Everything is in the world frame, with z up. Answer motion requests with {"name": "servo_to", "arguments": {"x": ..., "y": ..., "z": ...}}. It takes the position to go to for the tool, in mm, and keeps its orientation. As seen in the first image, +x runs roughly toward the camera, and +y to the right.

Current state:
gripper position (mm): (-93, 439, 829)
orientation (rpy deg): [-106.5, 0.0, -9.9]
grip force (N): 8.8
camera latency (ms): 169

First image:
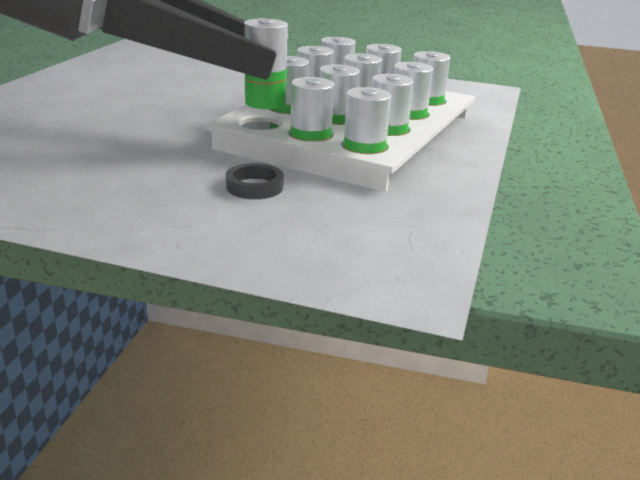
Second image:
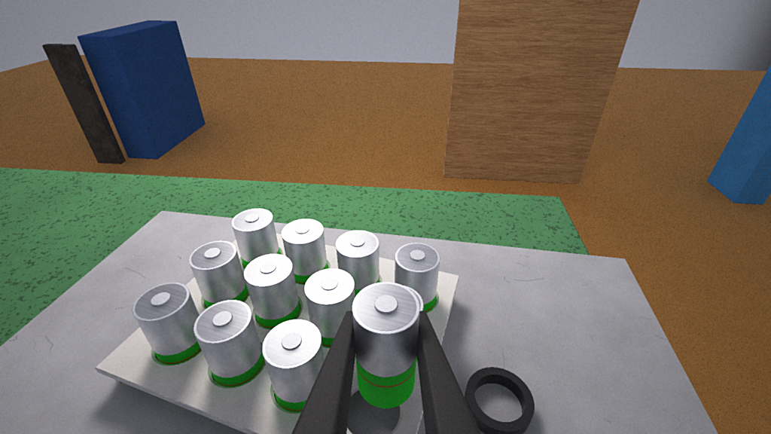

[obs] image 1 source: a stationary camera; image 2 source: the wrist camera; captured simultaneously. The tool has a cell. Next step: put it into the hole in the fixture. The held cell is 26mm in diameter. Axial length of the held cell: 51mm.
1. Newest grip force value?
8.8 N
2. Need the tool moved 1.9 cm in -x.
{"name": "servo_to", "arguments": {"x": -112, "y": 439, "z": 829}}
